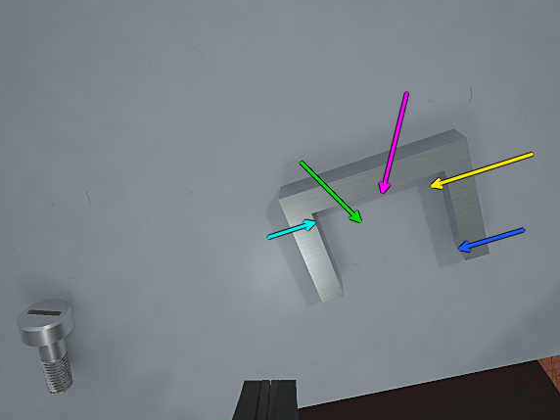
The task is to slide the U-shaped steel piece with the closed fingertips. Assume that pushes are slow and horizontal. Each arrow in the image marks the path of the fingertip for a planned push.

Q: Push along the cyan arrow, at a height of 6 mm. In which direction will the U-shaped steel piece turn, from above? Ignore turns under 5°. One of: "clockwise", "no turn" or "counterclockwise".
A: no turn
